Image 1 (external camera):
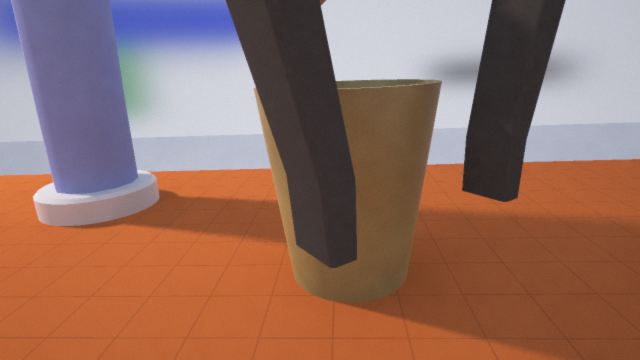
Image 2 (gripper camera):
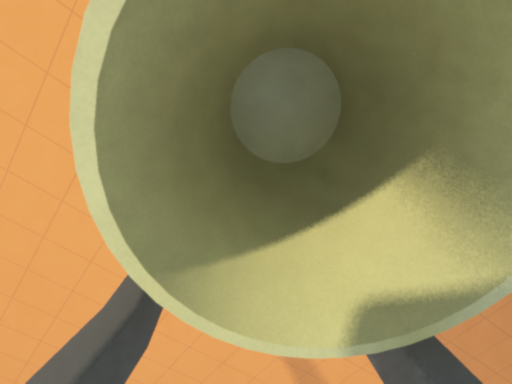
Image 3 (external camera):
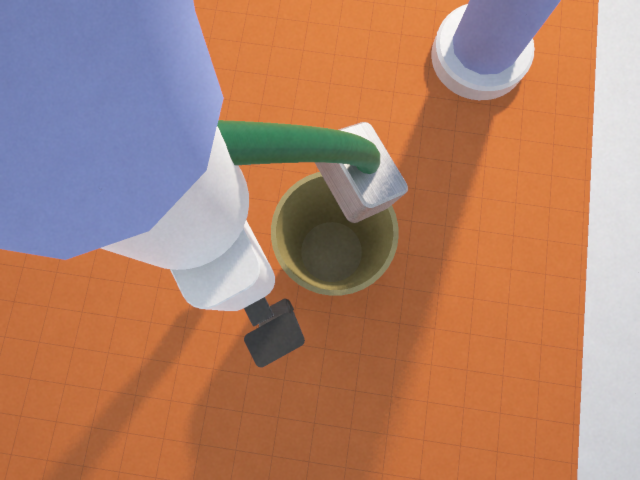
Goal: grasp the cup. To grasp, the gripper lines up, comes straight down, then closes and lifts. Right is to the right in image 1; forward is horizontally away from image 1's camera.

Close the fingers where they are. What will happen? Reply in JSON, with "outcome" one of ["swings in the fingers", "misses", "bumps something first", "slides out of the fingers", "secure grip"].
{"outcome": "misses"}
